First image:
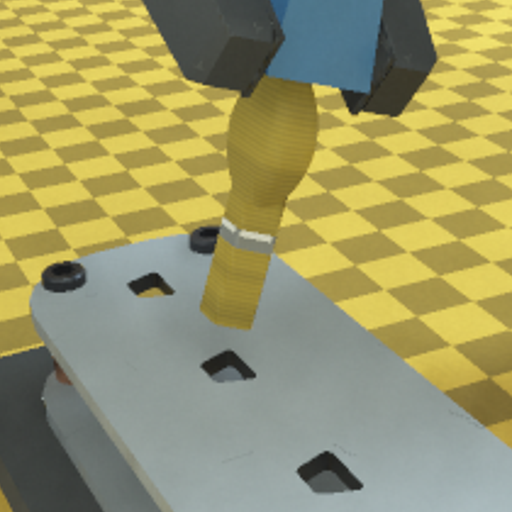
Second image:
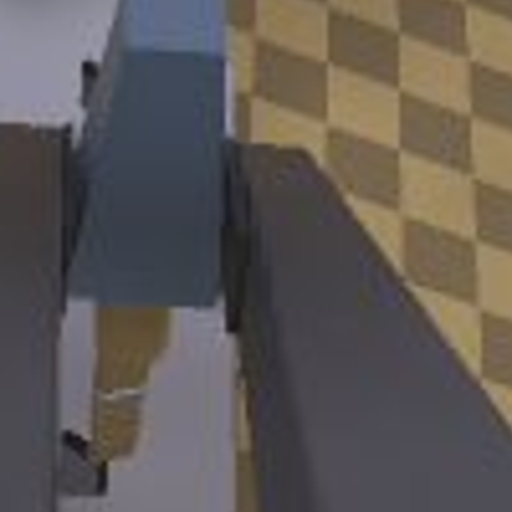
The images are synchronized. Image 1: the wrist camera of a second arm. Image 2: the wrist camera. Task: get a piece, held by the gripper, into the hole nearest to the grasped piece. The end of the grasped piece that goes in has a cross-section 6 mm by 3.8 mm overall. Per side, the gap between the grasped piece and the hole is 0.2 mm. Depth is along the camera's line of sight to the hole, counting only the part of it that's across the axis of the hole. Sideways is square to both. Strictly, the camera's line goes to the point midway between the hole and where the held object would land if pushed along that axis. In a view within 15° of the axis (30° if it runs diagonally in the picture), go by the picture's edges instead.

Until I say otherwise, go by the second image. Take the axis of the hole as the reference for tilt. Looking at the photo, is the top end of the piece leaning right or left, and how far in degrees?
Left, 17°
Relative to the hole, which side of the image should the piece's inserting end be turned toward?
Left
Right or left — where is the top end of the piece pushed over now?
It is pushed over to the left.
